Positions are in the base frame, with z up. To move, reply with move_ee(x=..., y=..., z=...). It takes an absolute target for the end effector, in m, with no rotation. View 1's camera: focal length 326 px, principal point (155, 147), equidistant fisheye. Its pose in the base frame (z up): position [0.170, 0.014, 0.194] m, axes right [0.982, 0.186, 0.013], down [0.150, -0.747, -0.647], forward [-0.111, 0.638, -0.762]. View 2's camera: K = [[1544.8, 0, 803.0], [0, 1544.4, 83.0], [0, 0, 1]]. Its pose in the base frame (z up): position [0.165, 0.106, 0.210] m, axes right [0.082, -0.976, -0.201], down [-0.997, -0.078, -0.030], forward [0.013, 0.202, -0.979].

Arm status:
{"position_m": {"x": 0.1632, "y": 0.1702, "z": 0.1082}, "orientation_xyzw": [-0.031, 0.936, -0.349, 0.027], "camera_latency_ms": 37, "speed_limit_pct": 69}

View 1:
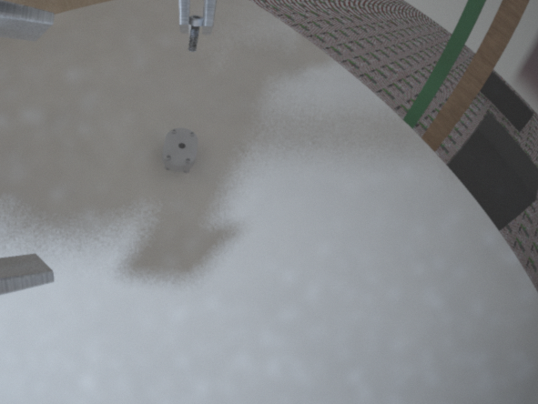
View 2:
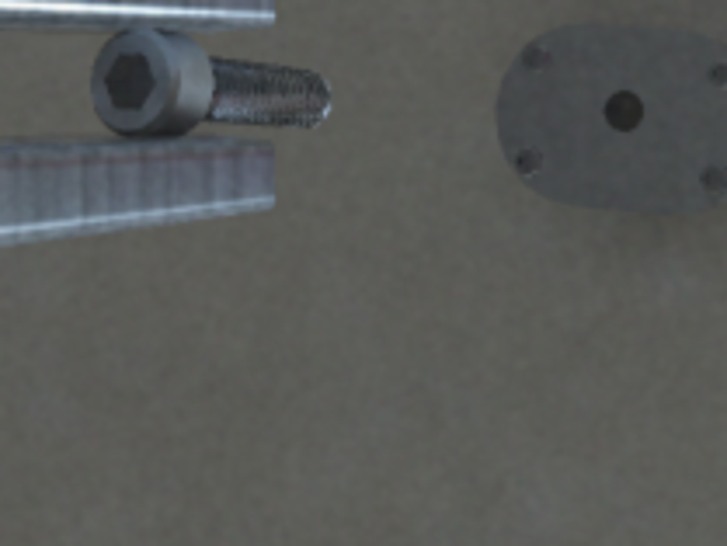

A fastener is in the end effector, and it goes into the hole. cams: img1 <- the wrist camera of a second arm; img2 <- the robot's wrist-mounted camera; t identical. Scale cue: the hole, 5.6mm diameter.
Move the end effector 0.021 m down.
move_ee(x=0.1632, y=0.1702, z=0.0872)
